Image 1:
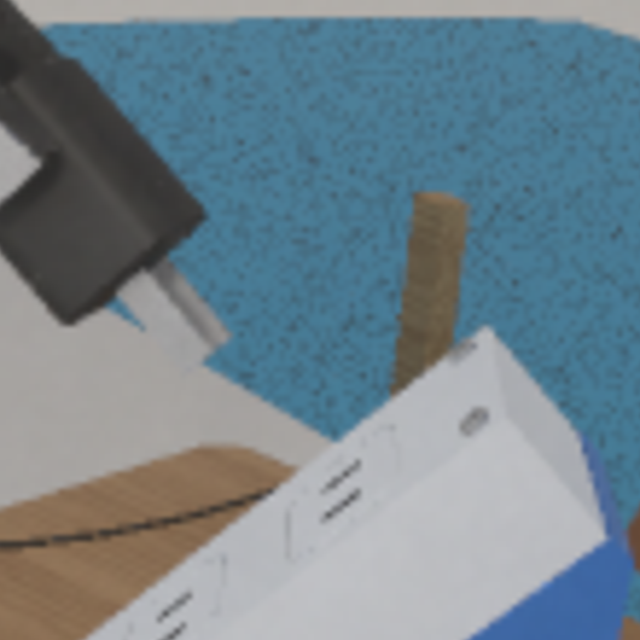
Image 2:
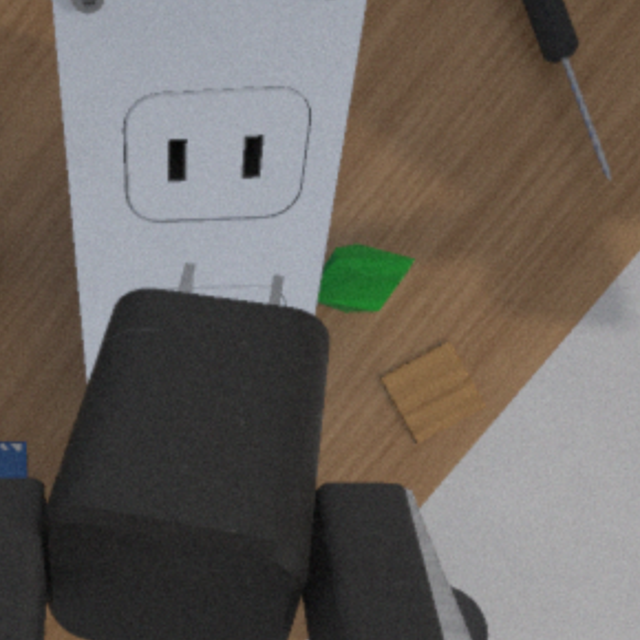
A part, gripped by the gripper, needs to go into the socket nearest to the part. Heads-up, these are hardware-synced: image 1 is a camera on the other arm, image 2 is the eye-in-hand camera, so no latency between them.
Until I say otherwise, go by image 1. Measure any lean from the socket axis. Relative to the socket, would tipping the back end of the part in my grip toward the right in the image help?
No
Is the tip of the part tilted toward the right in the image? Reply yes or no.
no
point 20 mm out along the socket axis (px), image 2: (222, 228)
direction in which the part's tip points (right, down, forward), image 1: [0.64, 0.76, 0.11]
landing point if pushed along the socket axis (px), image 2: (217, 163)
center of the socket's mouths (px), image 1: (341, 491)
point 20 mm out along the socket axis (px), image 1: (264, 407)
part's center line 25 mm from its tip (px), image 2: (206, 406)
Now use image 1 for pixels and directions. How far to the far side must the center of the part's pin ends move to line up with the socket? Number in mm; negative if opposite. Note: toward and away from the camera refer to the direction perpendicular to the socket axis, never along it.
0.3
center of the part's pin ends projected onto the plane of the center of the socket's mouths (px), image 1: (337, 495)
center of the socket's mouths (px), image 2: (214, 159)
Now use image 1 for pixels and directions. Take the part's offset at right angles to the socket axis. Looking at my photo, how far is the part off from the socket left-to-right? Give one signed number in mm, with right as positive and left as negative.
-1.0 mm
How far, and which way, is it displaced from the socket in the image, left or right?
1.0 mm left
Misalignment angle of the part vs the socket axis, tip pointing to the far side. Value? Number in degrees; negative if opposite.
-11
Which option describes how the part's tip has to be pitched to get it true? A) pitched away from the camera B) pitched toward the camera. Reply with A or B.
A
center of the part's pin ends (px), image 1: (209, 355)
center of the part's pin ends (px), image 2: (232, 285)
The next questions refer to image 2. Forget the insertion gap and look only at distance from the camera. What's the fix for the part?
Move it toward the camera.
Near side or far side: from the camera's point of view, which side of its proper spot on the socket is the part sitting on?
Far side
